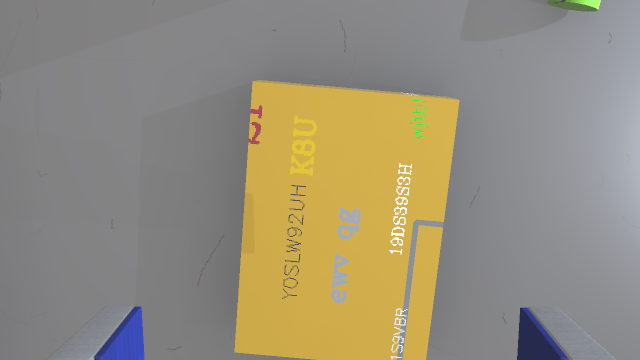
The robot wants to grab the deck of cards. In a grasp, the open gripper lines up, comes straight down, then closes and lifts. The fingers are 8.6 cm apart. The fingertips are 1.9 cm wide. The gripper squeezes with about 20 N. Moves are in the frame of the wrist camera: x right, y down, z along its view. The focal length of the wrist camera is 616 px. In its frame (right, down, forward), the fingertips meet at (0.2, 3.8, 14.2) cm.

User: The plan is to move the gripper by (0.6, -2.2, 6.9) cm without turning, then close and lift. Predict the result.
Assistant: It's held firmly, and lifts cleanly.
